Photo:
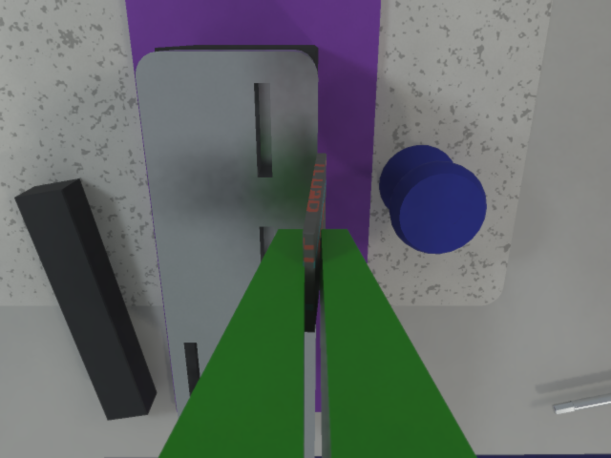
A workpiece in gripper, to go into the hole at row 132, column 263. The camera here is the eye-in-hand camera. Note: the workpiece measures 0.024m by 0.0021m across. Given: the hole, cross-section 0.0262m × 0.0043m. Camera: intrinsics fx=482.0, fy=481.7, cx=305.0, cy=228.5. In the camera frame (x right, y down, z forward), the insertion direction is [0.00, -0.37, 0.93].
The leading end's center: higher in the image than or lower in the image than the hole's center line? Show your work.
Leading end at [321, 198], hole at [263, 132]
Gap along the axis ≈ 25.6 mm
Pushed straight in, it lands at [318, 171]
Its miss has a component of 39.2 px toward the bottom of the picture
Scale that way ≈ 3.48 px/mm
Offset = 39.2 / 3.48 = 11.3 mm
Final answer: lower
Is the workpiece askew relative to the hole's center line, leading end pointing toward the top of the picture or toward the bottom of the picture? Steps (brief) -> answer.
Leading end at [321, 198]
30 mm back along its center line: [310, 279]
If it were straight, that would be at [326, 250]
The difference has a component of 31.3 px toward the bottom of the picture
At about 4.89 px/mm, that's 31.3 / 4.89 = 6.4 mm
Its tail end leans asin(6.4 / 30) = 12° that way, so its leading end points toward the top of the picture
Final answer: up
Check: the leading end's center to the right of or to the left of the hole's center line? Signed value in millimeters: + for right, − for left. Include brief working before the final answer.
Leading end at [321, 198], hole at [263, 132]
Gap along the axis ≈ 25.6 mm
Pushed straight in, it lands at [318, 171]
Its miss has a component of 54.7 px right
Scale that way ≈ 3.53 px/mm
Offset = 54.7 / 3.53 = 15.5 mm
Final answer: 15.5
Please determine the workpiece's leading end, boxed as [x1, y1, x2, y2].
[316, 152, 326, 240]
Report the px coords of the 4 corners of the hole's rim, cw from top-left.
[253, 83], [269, 83], [272, 177], [257, 177]
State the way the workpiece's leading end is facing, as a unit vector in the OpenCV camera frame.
[0.10, -0.56, 0.82]
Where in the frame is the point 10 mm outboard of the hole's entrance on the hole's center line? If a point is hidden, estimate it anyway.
[260, 139]
